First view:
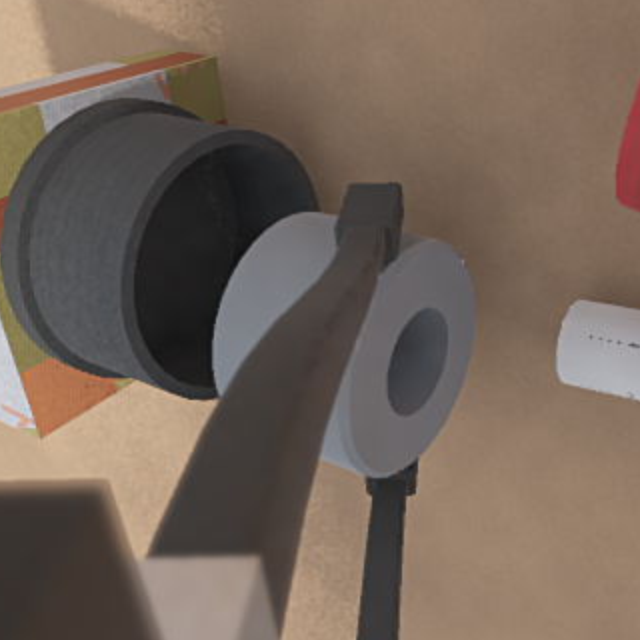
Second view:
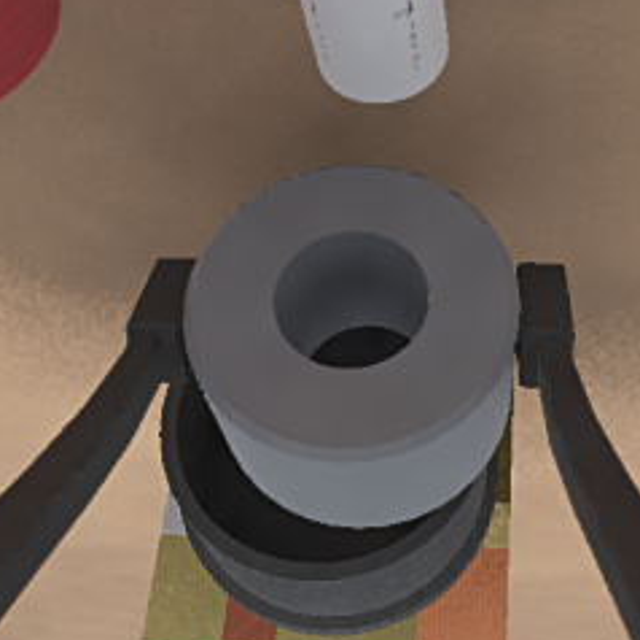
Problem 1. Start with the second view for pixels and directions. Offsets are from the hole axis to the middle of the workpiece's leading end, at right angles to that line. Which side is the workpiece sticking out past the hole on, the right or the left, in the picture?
right
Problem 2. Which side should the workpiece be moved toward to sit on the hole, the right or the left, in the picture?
left
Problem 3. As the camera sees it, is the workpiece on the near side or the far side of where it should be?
the near side
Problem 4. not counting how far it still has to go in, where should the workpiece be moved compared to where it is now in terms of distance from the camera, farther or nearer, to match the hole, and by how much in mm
farther, 3 mm
